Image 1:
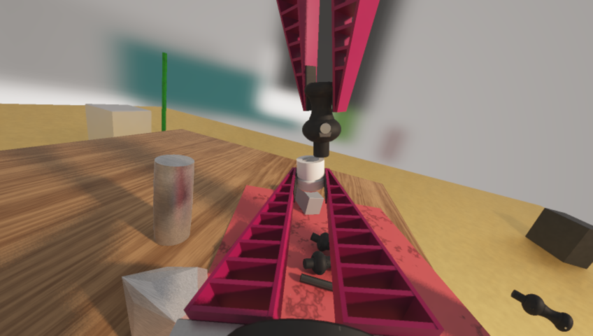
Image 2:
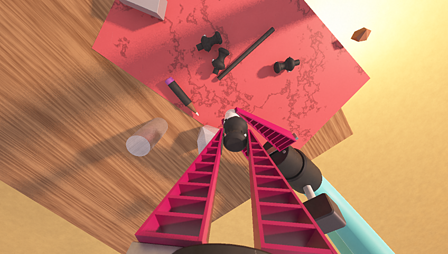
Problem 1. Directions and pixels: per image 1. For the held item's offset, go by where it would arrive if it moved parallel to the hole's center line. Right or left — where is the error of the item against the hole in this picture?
Right
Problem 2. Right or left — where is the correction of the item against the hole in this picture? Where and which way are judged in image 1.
Left
